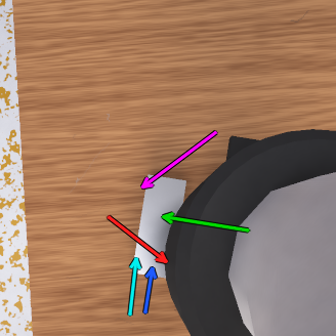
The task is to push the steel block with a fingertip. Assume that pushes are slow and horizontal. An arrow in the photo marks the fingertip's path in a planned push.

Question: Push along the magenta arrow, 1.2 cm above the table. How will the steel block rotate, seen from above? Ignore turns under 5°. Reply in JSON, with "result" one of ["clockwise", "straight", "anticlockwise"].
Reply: {"result": "anticlockwise"}
